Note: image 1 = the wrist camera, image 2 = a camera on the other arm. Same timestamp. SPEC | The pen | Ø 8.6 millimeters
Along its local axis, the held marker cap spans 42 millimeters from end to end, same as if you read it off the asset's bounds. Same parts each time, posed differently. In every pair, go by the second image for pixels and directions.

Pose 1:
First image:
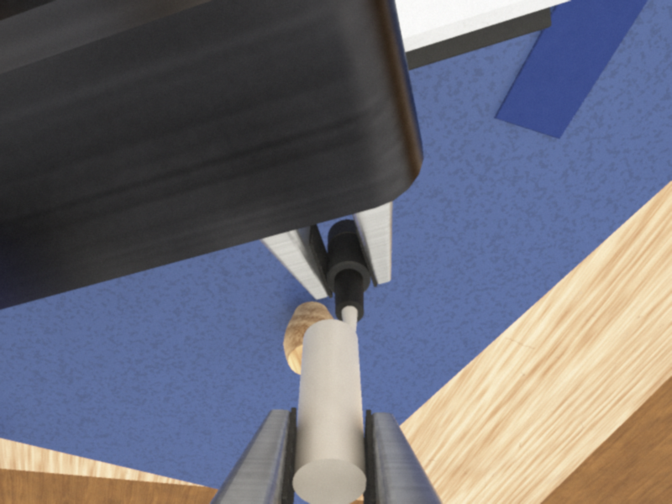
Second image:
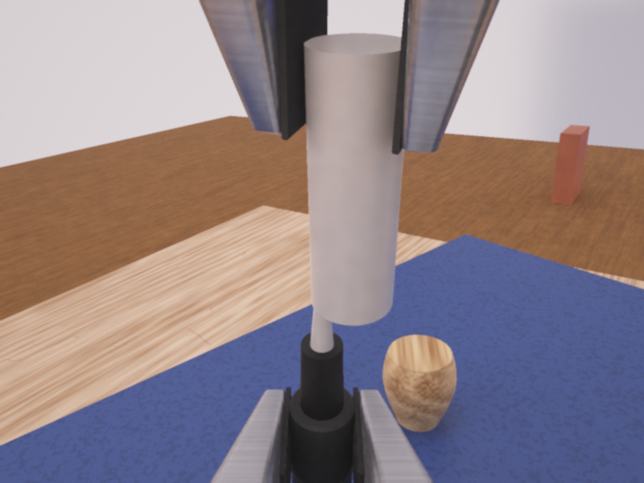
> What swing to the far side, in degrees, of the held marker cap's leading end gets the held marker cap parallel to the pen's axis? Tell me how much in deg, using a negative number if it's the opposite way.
0
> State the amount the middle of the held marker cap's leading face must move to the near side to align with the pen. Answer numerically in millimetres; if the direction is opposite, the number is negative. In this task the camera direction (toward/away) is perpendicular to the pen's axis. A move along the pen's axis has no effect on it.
0
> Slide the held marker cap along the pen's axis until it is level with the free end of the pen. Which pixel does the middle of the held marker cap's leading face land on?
[351, 301]
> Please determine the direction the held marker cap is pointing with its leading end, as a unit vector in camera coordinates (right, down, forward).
[0.01, 0.85, 0.52]

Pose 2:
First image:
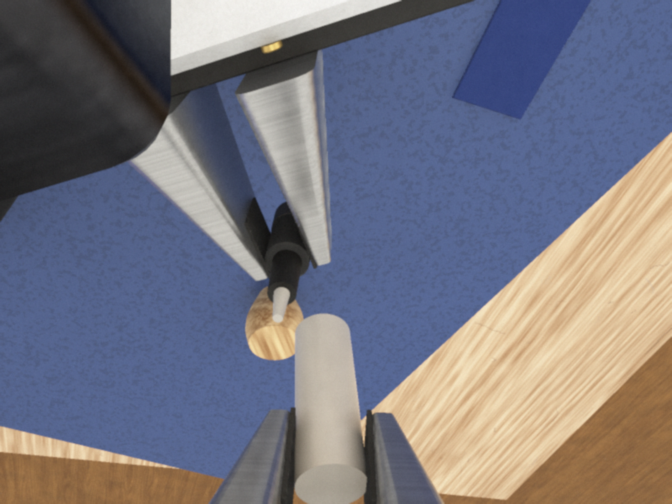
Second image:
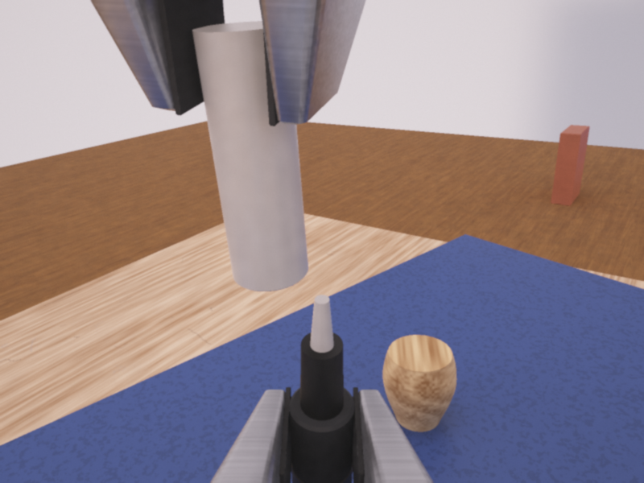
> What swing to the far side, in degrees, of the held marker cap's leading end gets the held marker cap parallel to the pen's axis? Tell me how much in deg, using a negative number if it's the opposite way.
4
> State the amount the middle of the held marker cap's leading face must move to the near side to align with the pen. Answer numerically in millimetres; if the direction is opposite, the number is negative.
8
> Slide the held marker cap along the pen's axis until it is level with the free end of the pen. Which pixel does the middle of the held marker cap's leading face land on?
[271, 274]
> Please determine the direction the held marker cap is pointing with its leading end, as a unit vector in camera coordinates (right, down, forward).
[0.06, 0.88, 0.47]

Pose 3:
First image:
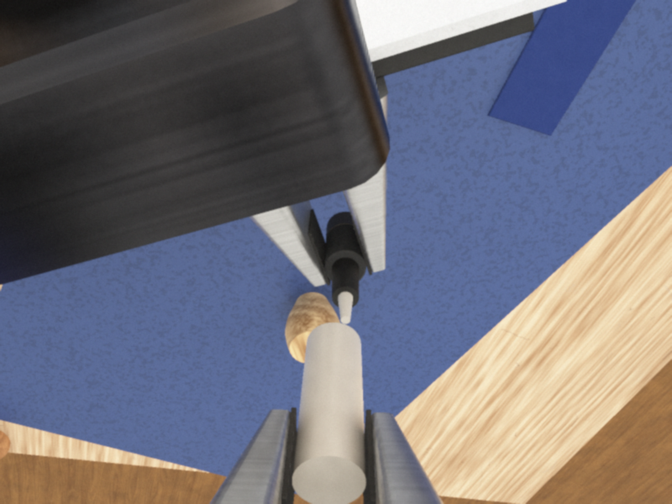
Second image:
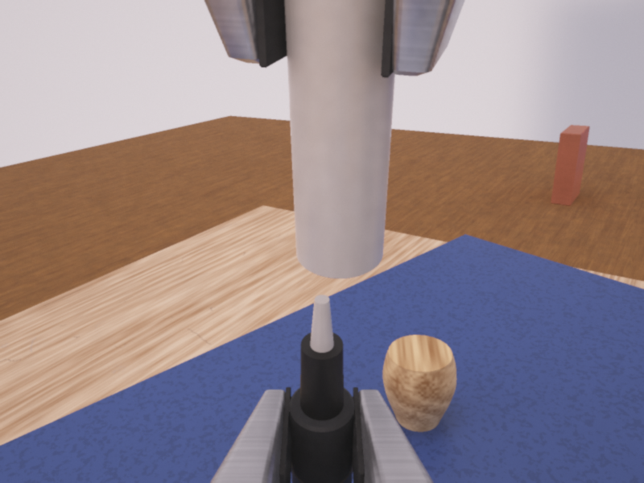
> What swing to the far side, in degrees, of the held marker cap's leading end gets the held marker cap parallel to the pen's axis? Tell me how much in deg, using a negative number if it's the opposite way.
-3
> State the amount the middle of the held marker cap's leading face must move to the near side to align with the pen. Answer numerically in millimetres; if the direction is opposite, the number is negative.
-1
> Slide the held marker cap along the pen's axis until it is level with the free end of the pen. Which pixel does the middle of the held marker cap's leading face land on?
[338, 303]
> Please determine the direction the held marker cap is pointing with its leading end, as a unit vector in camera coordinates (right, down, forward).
[0.01, 0.83, 0.56]

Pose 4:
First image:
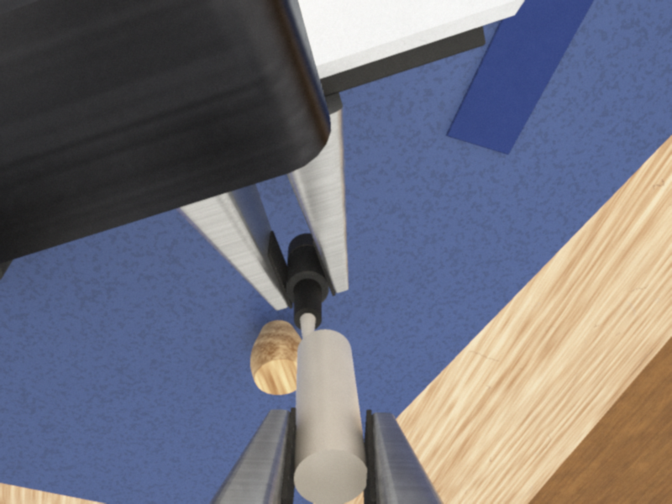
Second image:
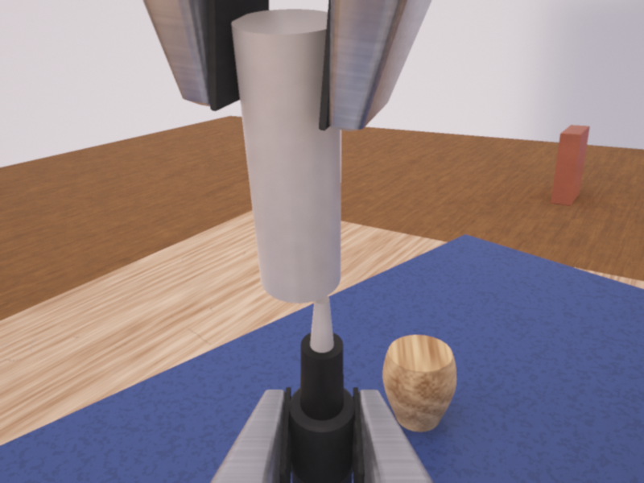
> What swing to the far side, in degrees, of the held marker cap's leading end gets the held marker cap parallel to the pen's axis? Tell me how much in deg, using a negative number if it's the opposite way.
-4
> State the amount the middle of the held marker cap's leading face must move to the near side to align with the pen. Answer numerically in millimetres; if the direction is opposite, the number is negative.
2
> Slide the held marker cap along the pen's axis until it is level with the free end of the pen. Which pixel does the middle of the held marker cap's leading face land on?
[301, 291]
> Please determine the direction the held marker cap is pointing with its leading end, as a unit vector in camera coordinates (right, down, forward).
[0.02, 0.82, 0.58]

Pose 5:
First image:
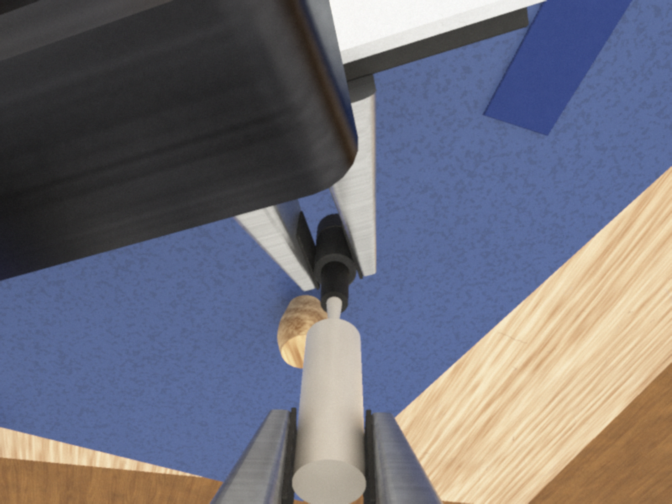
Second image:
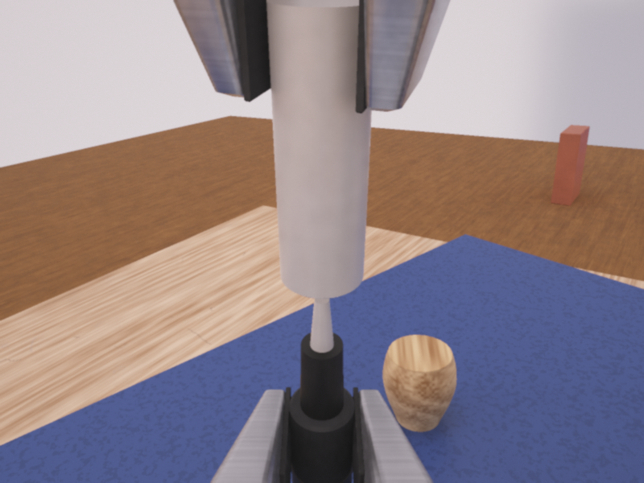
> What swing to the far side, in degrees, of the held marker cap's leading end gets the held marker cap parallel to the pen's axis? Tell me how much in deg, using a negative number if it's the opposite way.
0
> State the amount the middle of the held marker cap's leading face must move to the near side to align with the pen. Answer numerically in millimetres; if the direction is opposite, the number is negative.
0
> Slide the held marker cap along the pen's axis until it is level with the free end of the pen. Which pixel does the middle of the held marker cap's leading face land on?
[322, 299]
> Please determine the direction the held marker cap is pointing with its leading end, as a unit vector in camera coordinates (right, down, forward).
[0.00, 0.85, 0.52]

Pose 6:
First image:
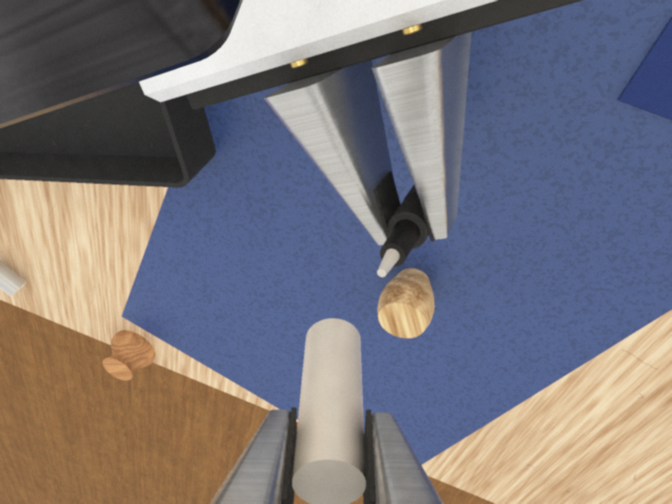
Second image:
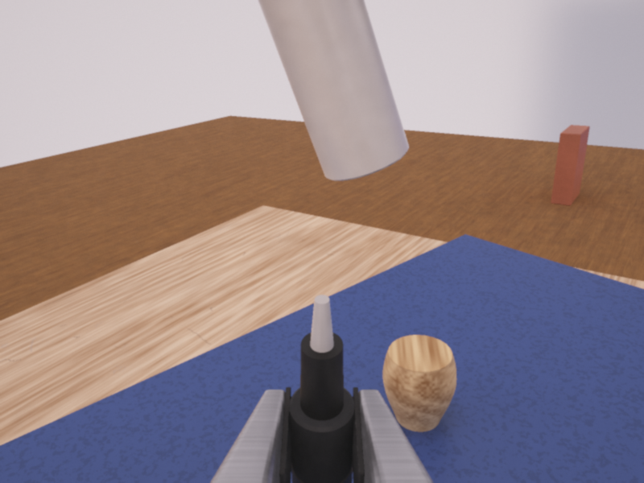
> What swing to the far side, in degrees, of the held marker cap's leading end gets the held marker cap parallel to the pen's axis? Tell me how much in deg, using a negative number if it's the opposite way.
6
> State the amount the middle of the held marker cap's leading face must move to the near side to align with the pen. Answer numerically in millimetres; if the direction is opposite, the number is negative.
6
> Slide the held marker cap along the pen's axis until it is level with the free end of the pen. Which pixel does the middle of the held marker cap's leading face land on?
[360, 281]
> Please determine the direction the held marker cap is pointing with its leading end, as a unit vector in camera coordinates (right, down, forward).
[0.35, 0.85, 0.39]
